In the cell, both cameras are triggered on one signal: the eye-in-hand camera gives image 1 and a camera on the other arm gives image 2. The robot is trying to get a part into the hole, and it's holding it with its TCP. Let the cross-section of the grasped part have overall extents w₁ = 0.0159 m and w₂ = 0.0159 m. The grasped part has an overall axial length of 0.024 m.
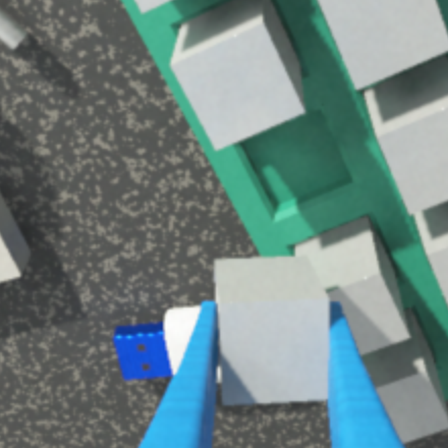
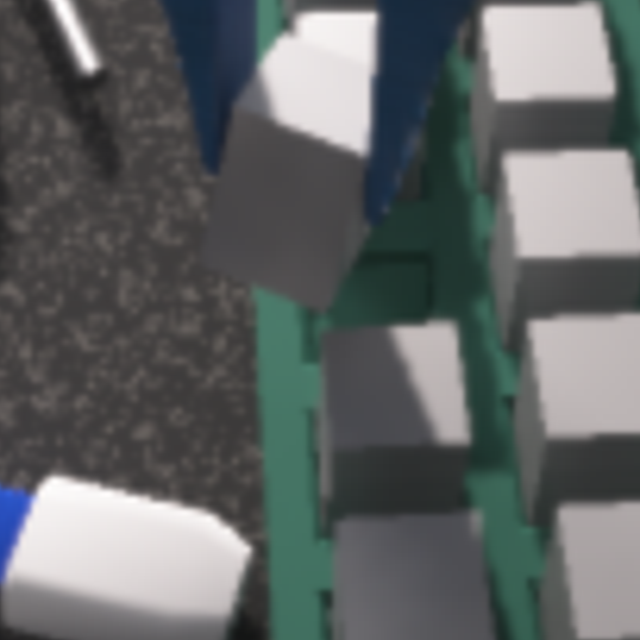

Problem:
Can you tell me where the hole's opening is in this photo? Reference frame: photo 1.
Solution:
(297, 165)
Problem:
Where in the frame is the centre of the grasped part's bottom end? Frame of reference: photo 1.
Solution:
(262, 301)
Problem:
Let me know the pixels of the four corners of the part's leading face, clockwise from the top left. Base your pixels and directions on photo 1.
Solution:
(214, 259), (307, 255), (307, 342), (217, 347)
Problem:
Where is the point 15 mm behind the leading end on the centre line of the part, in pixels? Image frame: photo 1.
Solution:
(269, 332)
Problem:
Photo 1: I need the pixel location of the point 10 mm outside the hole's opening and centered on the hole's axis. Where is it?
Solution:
(299, 189)
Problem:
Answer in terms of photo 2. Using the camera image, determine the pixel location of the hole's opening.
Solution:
(370, 300)
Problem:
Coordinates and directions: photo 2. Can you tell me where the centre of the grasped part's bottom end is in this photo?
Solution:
(284, 249)
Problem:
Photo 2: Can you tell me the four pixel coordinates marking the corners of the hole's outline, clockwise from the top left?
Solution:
(302, 250), (428, 244), (440, 351), (310, 358)
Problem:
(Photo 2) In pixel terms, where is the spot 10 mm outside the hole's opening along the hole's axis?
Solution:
(373, 255)
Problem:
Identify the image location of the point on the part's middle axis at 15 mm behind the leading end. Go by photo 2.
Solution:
(309, 151)
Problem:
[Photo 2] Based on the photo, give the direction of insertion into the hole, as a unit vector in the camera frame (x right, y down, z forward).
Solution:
[-0.05, 0.67, 0.74]
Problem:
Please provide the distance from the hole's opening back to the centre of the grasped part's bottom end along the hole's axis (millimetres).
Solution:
25.9
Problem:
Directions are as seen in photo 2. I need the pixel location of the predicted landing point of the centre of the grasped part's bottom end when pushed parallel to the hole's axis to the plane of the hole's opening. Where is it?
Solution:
(282, 368)
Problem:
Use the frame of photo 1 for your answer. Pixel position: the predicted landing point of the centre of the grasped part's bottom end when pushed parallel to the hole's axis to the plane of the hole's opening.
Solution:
(262, 227)
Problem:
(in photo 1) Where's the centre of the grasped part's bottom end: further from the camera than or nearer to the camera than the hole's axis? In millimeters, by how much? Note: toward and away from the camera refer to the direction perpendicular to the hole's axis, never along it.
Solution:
13.4 mm further
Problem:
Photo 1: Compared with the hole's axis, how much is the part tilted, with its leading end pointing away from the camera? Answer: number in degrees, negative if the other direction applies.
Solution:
+16.0
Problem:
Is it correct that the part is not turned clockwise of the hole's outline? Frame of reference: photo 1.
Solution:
No
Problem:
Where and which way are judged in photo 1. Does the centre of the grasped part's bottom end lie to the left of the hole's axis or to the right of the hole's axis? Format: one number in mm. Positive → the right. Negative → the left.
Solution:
-7.3
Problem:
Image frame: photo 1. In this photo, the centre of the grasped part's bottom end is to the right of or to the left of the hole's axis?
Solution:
left
